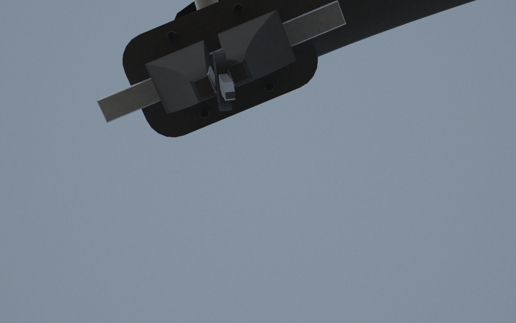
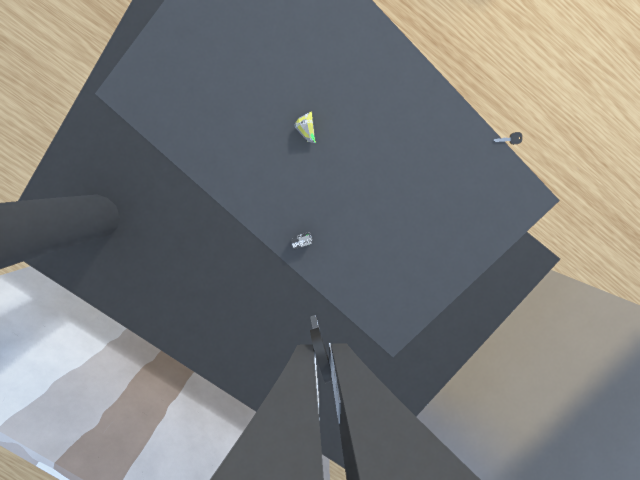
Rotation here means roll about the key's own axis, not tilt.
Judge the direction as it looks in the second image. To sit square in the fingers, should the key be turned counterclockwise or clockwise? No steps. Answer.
Clockwise
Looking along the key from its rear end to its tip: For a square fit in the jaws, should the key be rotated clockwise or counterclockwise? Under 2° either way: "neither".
Clockwise
